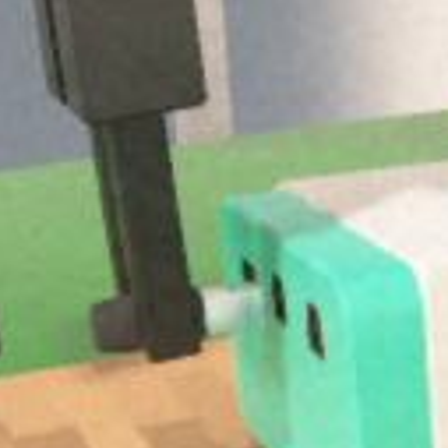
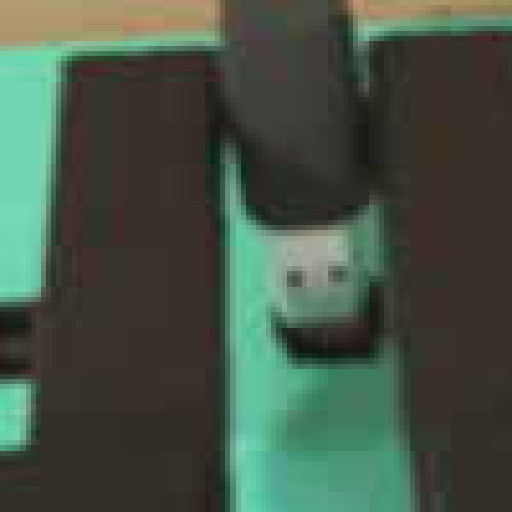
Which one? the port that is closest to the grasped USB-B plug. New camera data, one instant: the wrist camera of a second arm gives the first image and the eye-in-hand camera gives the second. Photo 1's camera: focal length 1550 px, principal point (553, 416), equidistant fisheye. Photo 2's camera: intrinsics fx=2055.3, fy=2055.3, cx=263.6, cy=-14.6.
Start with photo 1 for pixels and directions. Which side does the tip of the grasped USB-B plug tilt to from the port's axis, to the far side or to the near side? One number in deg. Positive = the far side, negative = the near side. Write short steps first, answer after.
If it were straight, the grasped USB-B plug would be seen about 78° from end-on
It's seen about 75° from end-on
Its rear end leans 78 - 75 = 3° to the near side, so its tip points to the far side
Answer: 3
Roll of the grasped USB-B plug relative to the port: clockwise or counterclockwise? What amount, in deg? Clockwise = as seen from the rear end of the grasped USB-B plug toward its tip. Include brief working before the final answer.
Across its tip, its midline runs from (258, 284) to (261, 321)
Matched to the port, that would run from (258, 284) to (261, 321)
So it's rolled about 0°
Answer: 0°
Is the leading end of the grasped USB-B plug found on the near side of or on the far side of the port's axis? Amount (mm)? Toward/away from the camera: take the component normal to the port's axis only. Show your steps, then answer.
Photo 1: tip at (260, 303), port at (279, 299)
Photo 2: tip at (319, 289), port at (333, 321)
Let g be the gap along the axis, d the offset away from photo 1's camera, and s the offset downward in photo 1
s ≈ 0.2 mm
In photo 1 it looks 3.7 mm out along the axis: 0.97 g + 0.22 d = 3.7
In photo 2 it looks -1.0 mm across the axis (right is positive): 0.96 d - 0.27 s = -1.0
Solving: g = 4.0 mm, d = -1.0 mm
Answer: 1.0 mm to the near side
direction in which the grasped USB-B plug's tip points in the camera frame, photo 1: [0.89, -0.16, 0.43]
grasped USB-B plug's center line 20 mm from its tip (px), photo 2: (296, 116)
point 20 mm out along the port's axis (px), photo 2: (323, 148)
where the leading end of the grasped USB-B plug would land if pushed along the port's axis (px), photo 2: (321, 322)
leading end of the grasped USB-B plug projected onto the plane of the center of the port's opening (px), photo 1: (280, 300)
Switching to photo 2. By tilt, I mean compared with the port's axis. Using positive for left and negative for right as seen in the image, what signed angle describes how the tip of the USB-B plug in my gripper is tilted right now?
-3°
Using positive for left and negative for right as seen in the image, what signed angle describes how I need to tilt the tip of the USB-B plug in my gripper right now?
3°
